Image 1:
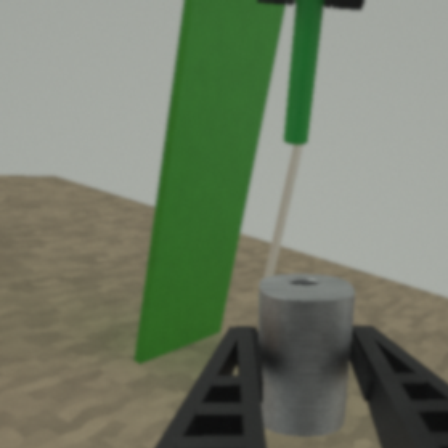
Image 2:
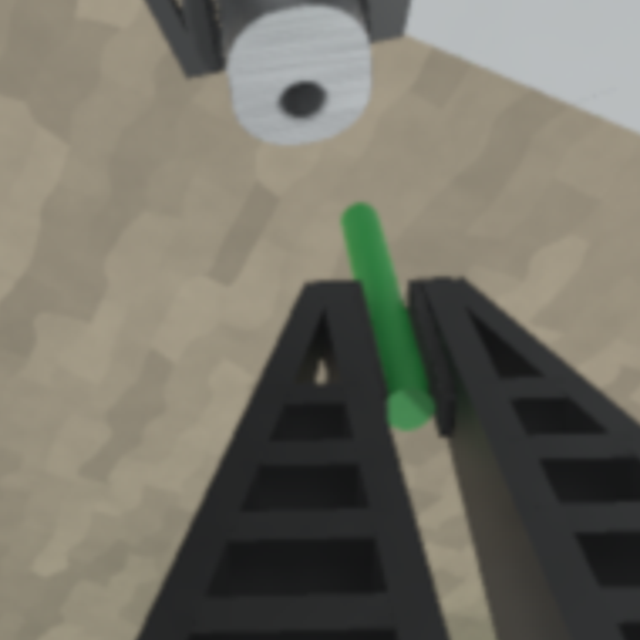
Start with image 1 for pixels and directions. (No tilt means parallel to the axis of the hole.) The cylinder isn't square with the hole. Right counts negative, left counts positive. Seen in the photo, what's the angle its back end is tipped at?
-4°
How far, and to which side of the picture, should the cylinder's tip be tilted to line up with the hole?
4° to the right
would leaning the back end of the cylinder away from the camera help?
yes
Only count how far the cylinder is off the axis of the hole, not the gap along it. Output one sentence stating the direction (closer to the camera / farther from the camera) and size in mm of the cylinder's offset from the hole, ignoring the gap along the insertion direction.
The cylinder is 3.9 mm closer to the camera.
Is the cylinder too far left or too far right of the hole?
left
